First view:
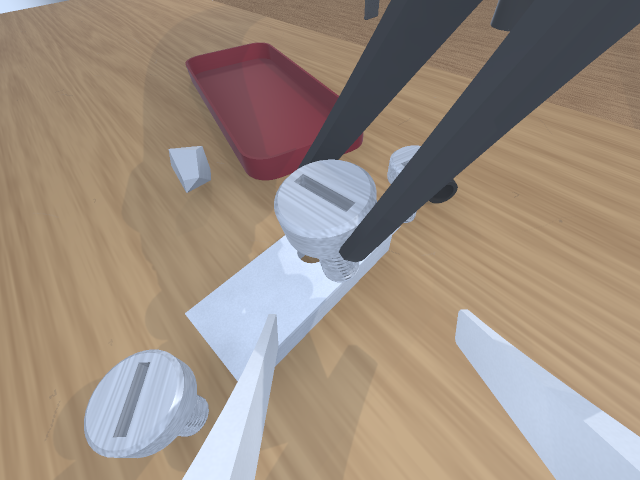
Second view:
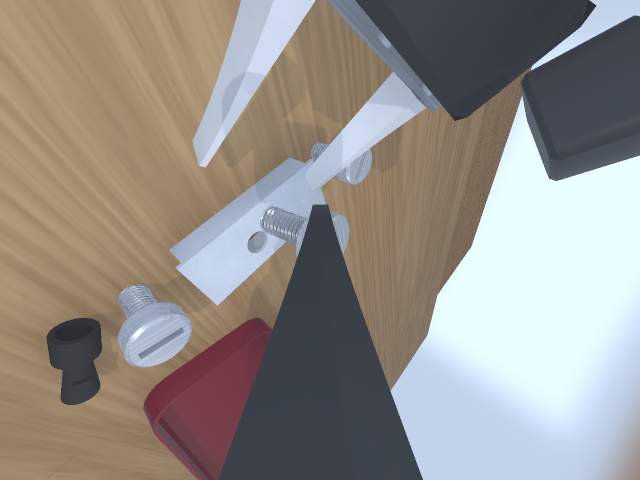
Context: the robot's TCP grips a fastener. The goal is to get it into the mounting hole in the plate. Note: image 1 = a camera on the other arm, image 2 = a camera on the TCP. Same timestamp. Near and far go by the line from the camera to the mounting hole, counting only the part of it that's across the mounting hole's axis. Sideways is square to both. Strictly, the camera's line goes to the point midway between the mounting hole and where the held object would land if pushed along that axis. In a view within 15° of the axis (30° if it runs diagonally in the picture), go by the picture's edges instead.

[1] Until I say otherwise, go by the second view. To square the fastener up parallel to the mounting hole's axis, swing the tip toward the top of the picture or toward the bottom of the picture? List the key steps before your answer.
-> Tip at (269, 218)
20 mm back along its center line: (296, 229)
If it were straight, that would be at (292, 232)
The difference has a component of 4.4 px toward the top of the picture
At about 1.86 px/mm, that's 4.4 / 1.86 = 2.4 mm
Its tail end leans asin(2.4 / 20) = 7° that way, so its tip points toward the bottom of the picture
Answer: Up

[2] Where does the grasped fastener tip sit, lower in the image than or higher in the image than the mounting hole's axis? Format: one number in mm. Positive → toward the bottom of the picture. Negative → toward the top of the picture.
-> -16.2

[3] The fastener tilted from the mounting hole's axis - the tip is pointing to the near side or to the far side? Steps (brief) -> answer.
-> Tip at (269, 218)
20 mm back along its center line: (296, 229)
If it were straight, that would be at (292, 232)
The difference has a component of 2.1 px to the far side
At about 1.23 px/mm, that's 2.1 / 1.23 = 1.7 mm
Its tail end leans asin(1.7 / 20) = 5° that way, so its tip points to the near side
Answer: Near side

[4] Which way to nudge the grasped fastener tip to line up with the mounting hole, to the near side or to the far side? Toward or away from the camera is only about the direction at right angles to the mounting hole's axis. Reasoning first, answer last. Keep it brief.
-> The second view: tip at (269, 218), mounting hole at (257, 242)
The first view: tip at (340, 266), mounting hole at (312, 250)
Let g be the gap along the axis, d the offset away from the second view's camera, and s the offset downward in the second view
s ≈ -16.2 mm
In the second view it looks -2.6 mm out along the axis: 0.7 g + 0.72 d + 0.05 s = -2.6
In the first view it looks 11.1 mm across the axis (right is positive): -0.87 d + 0.5 s = 11.1
Solving: g = 20.1 mm, d = -22.1 mm
Answer: Far side
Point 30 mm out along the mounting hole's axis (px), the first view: (307, 210)
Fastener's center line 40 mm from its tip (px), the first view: (325, 203)
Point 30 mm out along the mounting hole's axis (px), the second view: (285, 261)
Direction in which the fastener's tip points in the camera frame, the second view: [-0.81, -0.32, 0.49]
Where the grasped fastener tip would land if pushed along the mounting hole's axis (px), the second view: (249, 207)
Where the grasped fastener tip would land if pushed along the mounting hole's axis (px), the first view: (340, 289)
